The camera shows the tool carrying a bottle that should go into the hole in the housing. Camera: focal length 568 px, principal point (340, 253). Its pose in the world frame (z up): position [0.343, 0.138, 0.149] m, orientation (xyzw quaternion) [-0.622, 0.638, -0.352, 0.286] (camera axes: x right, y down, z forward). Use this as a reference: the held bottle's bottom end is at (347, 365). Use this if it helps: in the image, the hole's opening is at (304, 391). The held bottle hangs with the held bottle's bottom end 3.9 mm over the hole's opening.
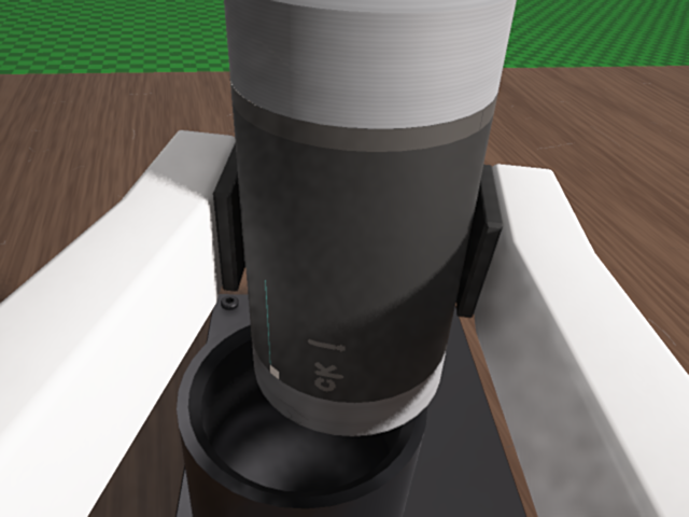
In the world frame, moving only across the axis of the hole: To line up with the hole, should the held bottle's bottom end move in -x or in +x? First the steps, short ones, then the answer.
Move right ≈ -7.3 mm, along [-0.11, -0.99, 0.00]
Move away from the camera ≈ -3.6 mm, along [0.99, -0.11, 0.00]
x: -7.3 × -0.11 + -3.6 × 0.99 = -2.8 mm
Final answer: -x

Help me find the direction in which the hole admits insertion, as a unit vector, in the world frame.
[0.00, 0.00, -1.00]

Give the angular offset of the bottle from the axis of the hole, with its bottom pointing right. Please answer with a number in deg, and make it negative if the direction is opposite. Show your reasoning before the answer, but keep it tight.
Bottom at (347, 365)
50 mm back along its center line: (362, 95)
If it were straight, that would be at (378, 96)
The difference has a component of 16.2 px left
At about 7.78 px/mm, that's 16.2 / 7.78 = 2.1 mm
Its top leans asin(2.1 / 50) = 2° that way, so its bottom points right
Final answer: 2

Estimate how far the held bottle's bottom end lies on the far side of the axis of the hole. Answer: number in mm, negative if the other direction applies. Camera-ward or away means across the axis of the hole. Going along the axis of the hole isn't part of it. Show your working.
Bottom at (347, 365), hole at (304, 391)
Gap along the axis ≈ 3.9 mm
Pushed straight in, it lands at (345, 379)
Its miss has a component of 15.3 px away from the camera
Scale that way ≈ 4.28 px/mm
Offset = 15.3 / 4.28 = 3.6 mm
Final answer: 3.6

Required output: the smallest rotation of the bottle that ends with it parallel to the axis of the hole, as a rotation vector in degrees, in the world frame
[2, 0, 0]

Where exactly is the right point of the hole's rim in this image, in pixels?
(405, 399)

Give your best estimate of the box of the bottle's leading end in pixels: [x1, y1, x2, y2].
[266, 311, 427, 432]

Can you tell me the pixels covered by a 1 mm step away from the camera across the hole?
4.4

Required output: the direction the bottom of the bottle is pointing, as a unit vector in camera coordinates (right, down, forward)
[-0.03, 0.81, 0.59]

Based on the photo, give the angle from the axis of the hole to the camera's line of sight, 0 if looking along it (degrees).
40

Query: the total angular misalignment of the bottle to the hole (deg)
2
